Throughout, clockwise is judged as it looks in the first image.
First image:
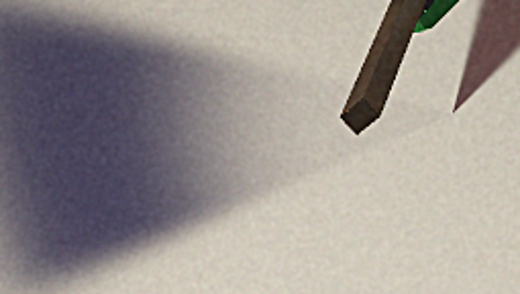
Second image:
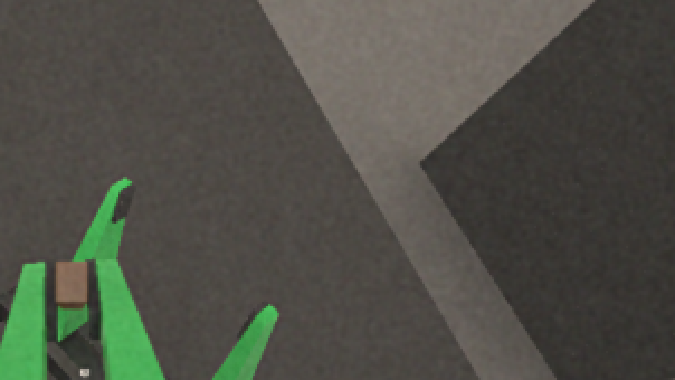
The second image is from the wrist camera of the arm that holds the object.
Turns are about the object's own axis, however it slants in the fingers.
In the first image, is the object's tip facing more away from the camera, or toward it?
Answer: toward
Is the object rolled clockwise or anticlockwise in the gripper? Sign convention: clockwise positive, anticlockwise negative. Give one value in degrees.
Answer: -2
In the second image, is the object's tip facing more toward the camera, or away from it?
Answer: away
